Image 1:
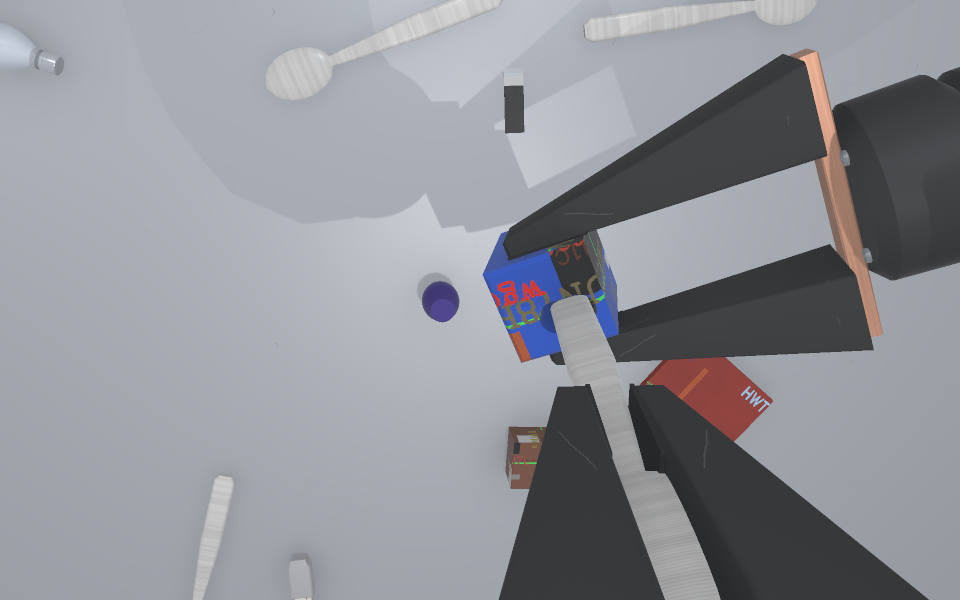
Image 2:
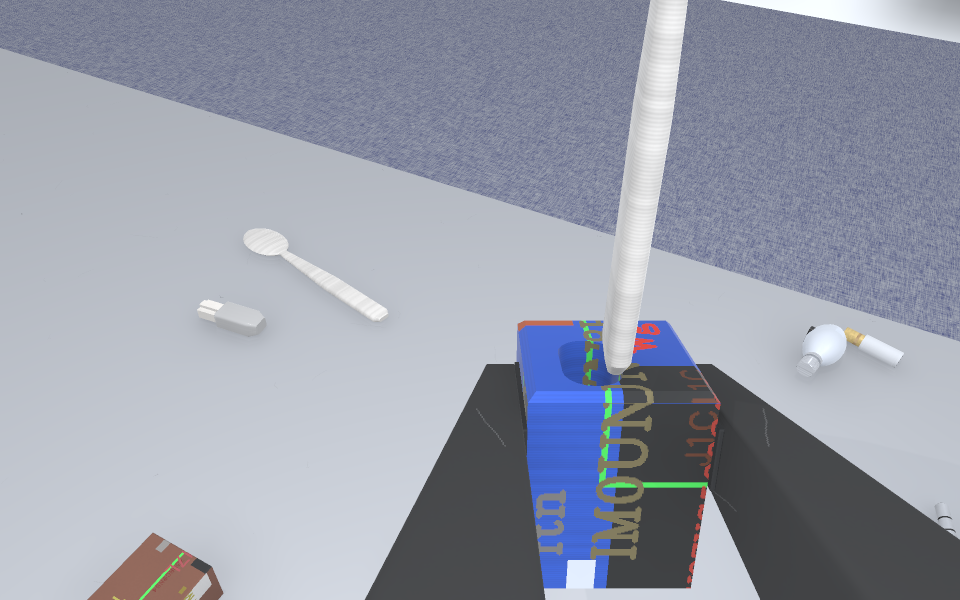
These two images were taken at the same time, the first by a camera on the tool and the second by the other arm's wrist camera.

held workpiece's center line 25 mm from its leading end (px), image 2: (629, 260)
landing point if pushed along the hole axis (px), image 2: (613, 366)
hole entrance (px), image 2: (589, 361)
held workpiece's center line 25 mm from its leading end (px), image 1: (577, 327)
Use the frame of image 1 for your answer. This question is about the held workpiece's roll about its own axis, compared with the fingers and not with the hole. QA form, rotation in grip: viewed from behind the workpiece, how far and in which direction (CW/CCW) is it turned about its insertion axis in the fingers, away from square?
17° CCW
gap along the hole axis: 0.1 cm
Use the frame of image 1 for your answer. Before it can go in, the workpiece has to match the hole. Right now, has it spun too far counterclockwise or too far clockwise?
clockwise
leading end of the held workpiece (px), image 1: (568, 301)
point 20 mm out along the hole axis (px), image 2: (595, 275)
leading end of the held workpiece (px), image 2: (613, 362)
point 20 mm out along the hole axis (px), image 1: (564, 339)
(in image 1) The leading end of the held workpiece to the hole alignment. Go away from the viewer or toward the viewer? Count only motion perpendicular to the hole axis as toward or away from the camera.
away
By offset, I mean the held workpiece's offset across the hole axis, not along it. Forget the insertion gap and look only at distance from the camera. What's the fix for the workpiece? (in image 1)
Move it away from the camera.
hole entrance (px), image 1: (567, 314)
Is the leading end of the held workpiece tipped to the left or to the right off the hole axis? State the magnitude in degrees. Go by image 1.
9° left
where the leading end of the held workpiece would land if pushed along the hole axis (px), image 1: (568, 300)
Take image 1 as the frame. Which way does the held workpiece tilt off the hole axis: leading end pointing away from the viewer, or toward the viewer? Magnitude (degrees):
5° away
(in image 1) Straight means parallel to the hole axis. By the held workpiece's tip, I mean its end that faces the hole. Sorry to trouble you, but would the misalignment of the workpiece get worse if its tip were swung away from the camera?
Yes
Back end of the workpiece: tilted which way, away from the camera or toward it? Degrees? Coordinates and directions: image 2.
Toward the camera, 10°
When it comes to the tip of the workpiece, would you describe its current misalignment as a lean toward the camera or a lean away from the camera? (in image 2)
Away
